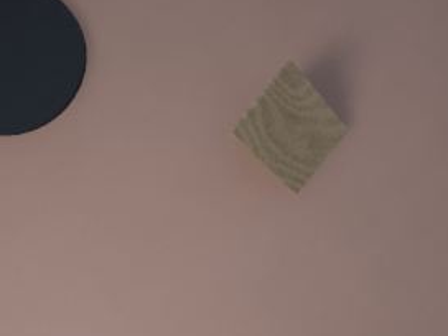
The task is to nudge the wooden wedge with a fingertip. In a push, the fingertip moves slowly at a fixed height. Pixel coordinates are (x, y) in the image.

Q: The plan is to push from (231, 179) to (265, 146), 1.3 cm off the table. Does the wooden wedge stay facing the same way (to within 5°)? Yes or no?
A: Yes
